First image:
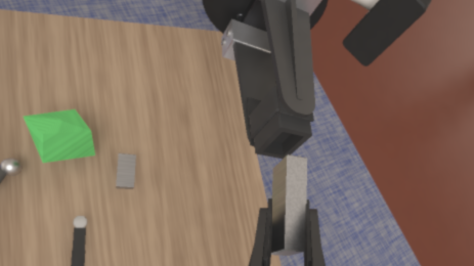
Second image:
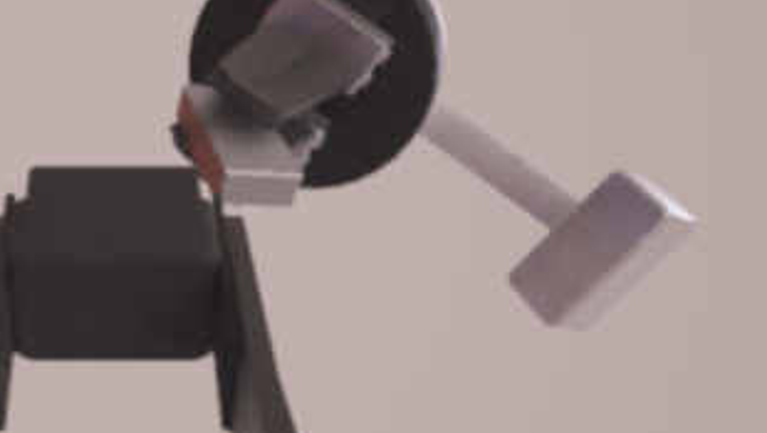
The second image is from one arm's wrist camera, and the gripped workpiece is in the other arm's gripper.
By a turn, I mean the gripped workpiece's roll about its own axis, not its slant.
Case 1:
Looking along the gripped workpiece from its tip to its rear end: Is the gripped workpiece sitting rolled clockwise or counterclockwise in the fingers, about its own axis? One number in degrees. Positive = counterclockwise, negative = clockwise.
20
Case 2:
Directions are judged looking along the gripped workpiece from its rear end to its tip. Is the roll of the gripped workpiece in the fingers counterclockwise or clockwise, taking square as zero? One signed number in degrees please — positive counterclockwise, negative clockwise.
-20
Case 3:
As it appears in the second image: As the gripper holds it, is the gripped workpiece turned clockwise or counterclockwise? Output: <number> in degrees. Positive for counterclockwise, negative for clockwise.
20
